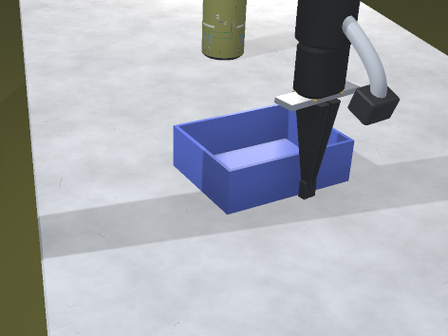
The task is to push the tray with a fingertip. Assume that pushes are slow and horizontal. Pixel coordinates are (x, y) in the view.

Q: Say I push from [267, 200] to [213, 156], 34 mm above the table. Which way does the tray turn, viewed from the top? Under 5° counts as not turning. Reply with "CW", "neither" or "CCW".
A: CW
